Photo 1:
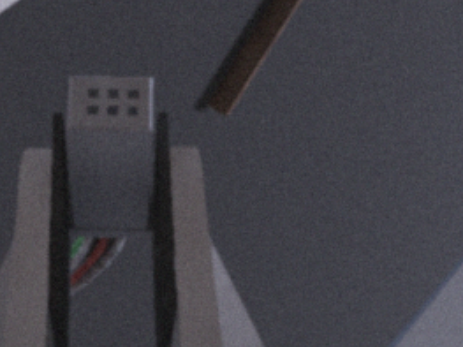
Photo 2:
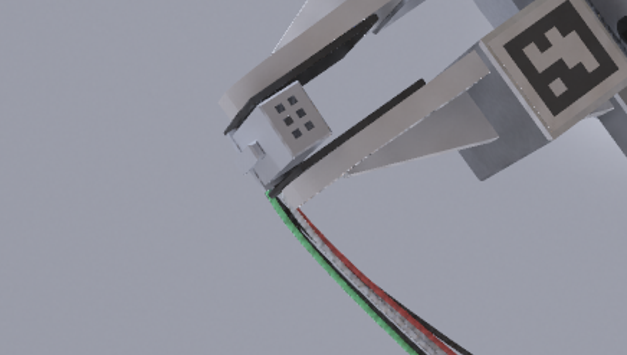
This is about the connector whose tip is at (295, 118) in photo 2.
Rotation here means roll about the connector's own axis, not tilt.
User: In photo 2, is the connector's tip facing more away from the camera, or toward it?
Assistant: Toward

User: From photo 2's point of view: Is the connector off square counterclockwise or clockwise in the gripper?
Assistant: Clockwise

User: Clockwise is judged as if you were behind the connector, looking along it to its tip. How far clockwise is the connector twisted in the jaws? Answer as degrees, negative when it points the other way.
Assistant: -2
